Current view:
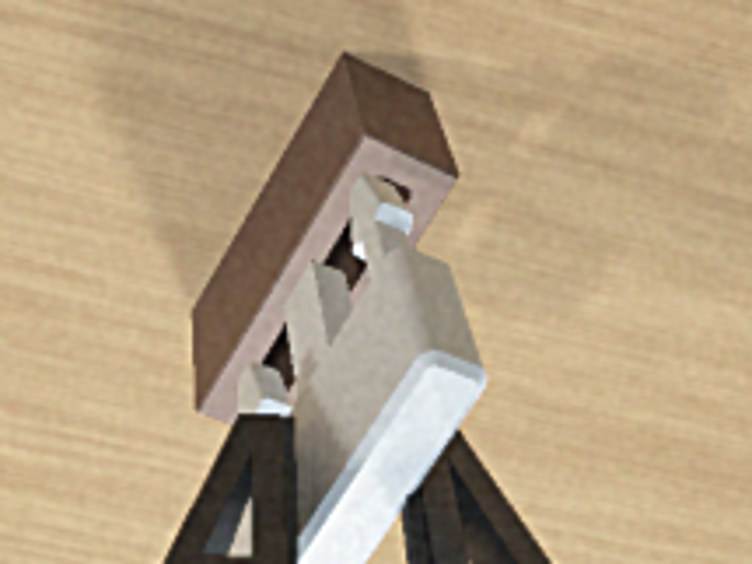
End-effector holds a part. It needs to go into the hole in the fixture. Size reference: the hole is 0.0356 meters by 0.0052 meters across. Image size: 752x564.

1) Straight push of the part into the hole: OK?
No. Swing the part's rear end 2° nearer to the camera, pivoting on its leading end. Shift the part 0.9 mm to the right and 7.1 mm further from the camera. Then guide it straight in.
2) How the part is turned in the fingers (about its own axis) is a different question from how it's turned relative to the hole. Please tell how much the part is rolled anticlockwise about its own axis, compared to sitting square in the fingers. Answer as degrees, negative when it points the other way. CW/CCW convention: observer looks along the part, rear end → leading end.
-25
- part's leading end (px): (313, 287)
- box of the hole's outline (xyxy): [237, 173, 415, 415]
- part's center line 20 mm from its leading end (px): (332, 388)
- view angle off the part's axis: 33°
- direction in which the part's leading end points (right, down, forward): [-0.05, -0.51, 0.86]
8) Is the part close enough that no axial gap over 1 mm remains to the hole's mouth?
no
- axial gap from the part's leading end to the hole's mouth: 8.8 mm
